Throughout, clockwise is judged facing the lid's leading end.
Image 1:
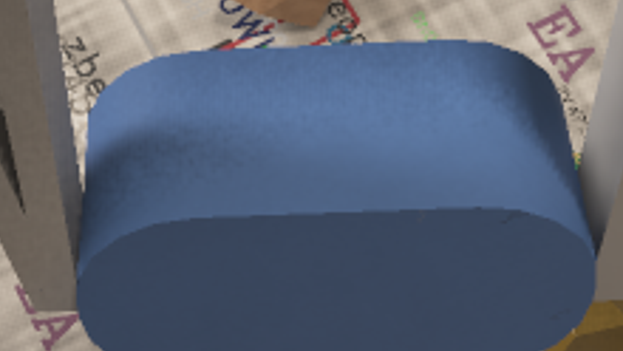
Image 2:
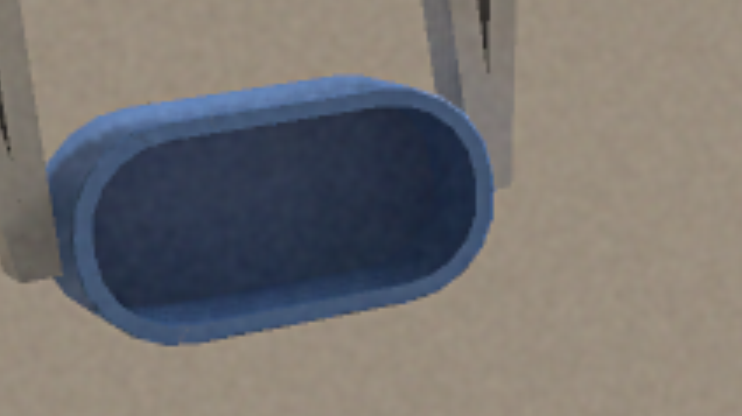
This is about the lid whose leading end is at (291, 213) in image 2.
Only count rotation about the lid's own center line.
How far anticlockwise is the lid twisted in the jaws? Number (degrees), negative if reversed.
-1.1

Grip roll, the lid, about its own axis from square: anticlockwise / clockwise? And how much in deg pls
clockwise, 1.1°
